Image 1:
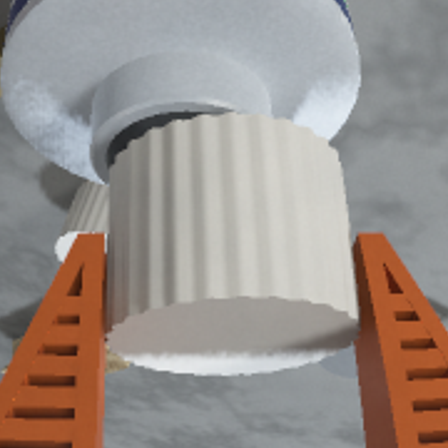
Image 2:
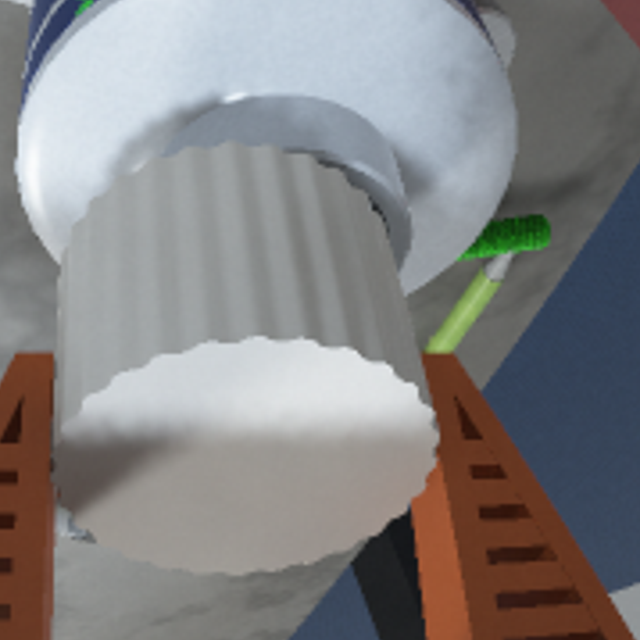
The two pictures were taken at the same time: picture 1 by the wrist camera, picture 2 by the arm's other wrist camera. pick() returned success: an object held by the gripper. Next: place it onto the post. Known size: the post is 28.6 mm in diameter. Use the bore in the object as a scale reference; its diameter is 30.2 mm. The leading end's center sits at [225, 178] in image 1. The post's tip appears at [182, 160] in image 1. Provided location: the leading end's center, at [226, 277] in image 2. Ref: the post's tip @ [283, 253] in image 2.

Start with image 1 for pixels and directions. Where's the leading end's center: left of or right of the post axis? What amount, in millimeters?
right, 6.3 mm
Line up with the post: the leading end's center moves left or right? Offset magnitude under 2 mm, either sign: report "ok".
left
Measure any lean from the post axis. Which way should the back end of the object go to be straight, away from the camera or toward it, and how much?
Toward the camera, 4 degrees.
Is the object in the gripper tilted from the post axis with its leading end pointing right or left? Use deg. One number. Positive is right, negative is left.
0
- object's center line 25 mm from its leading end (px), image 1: [233, 338]
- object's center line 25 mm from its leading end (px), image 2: [246, 468]
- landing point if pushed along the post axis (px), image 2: [224, 253]
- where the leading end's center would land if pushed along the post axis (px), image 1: [224, 160]
